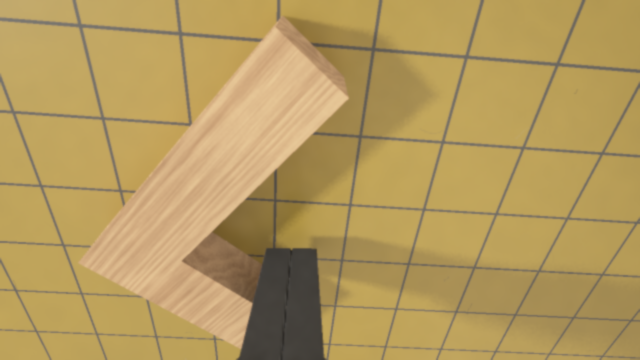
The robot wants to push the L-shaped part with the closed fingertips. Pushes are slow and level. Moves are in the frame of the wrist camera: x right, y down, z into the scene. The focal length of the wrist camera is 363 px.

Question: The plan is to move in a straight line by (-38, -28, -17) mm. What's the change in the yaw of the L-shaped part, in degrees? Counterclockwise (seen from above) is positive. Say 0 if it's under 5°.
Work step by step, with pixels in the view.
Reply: The push goes from (292, 267) to (169, 191).
In the view, it goes mostly left.
The center of mass is at (209, 213).
The push's line passes through the center of mass.
Pushing left, through the center of mass, slides it with almost no turn.
Answer: 0
